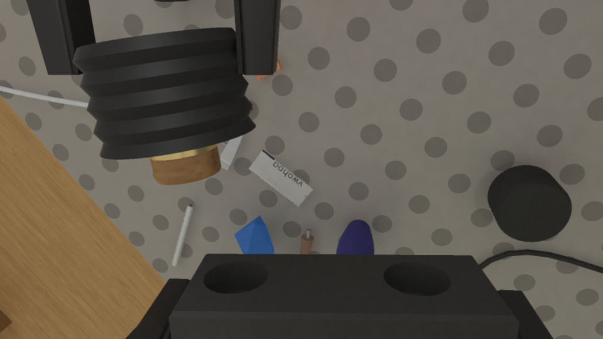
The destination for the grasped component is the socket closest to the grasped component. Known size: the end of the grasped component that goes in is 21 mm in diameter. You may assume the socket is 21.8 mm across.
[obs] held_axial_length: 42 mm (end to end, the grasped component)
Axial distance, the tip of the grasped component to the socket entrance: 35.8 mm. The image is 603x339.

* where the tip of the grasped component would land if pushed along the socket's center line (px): [199, 274]

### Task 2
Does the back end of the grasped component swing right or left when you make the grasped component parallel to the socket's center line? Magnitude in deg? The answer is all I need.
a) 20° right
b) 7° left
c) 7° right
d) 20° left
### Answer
c

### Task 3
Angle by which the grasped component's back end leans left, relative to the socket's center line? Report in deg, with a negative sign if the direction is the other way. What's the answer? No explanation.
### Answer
7
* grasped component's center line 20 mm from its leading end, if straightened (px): [183, 112]
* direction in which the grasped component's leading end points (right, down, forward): [0.14, 0.95, 0.28]

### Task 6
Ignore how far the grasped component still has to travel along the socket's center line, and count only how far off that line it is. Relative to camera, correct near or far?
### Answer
Near

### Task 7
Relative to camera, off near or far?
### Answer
Far
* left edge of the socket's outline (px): [203, 280]
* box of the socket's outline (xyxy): [203, 261, 268, 293]
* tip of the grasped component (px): [189, 174]
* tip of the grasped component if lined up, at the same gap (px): [229, 175]
